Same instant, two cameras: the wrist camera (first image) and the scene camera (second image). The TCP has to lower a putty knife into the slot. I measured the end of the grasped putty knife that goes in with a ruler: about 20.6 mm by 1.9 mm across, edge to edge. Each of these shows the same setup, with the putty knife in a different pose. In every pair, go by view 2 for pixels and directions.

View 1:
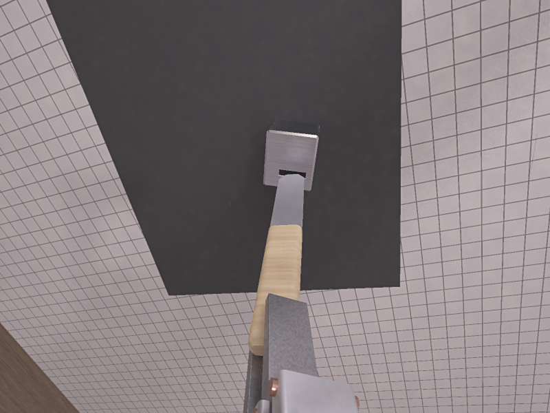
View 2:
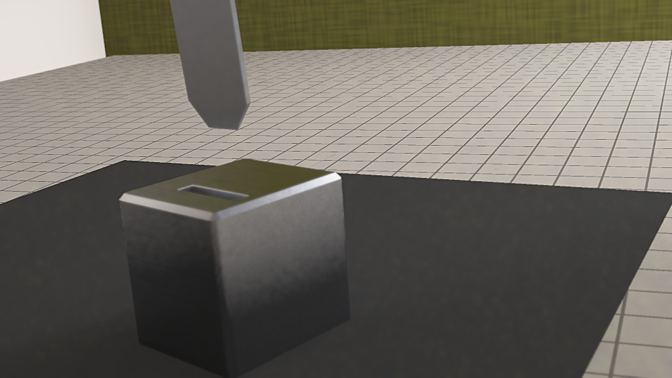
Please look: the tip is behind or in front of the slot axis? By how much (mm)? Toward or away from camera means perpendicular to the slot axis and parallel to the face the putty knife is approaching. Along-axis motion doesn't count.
3.0 mm behind
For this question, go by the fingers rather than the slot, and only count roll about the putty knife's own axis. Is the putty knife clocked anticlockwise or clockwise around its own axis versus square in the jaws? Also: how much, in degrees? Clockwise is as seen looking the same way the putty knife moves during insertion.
26° anticlockwise
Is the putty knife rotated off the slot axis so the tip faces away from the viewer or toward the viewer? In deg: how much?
7° away
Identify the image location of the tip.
(223, 128)
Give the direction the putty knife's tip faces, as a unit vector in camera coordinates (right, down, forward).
[0.11, 0.92, 0.39]

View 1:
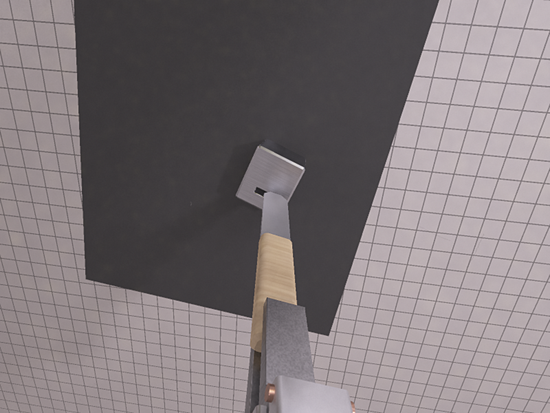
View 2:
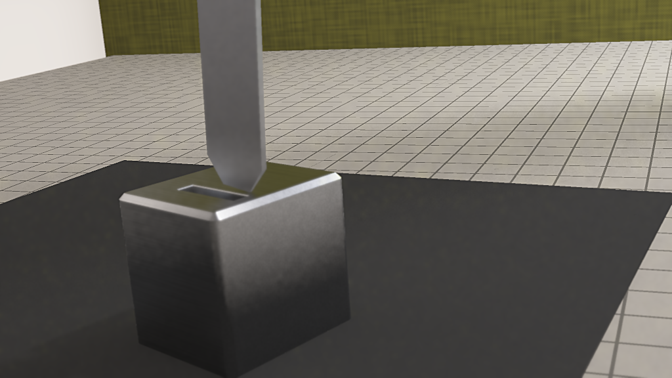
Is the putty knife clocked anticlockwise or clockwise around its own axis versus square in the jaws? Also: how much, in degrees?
1° clockwise
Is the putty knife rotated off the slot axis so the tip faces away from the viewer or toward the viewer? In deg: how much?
10° away
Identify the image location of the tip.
(237, 187)
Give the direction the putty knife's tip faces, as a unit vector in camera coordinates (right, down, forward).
[0.00, 0.91, 0.41]

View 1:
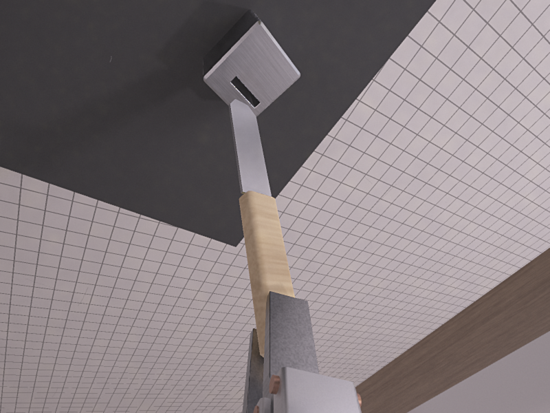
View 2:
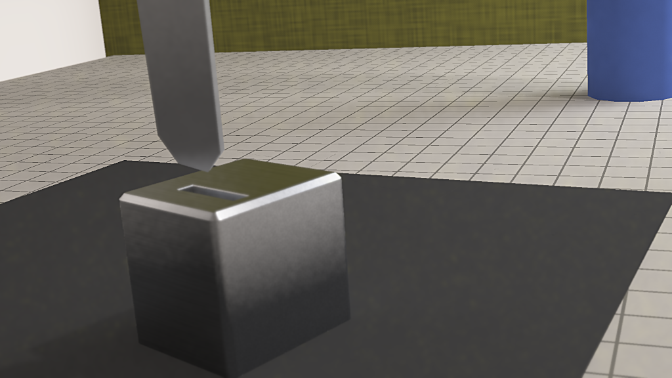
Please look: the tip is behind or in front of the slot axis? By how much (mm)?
3.1 mm in front
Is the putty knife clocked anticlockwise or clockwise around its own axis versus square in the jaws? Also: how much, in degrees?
12° clockwise
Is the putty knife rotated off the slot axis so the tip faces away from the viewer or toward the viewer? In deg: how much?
21° away
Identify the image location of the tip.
(193, 166)
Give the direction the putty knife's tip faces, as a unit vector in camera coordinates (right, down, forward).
[0.02, 0.81, 0.58]

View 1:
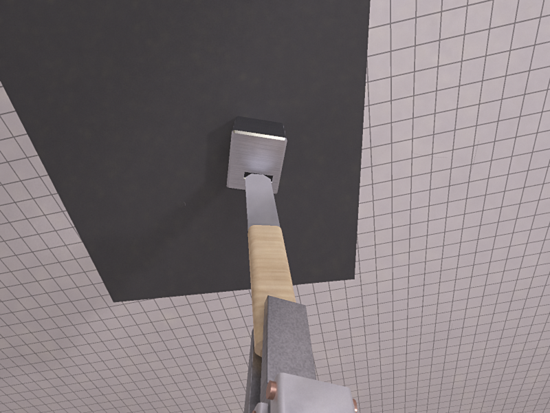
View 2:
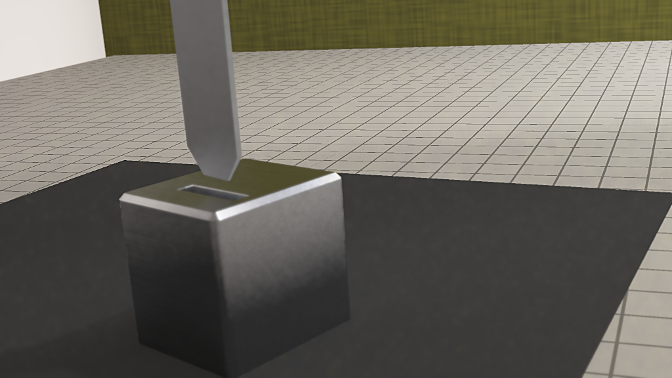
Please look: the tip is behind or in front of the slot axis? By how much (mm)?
3.3 mm behind
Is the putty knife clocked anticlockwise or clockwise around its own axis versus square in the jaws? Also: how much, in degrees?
12° anticlockwise
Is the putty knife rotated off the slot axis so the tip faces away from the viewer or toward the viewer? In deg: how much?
6° away
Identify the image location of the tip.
(216, 177)
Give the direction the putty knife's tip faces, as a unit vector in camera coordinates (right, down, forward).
[0.05, 0.93, 0.36]
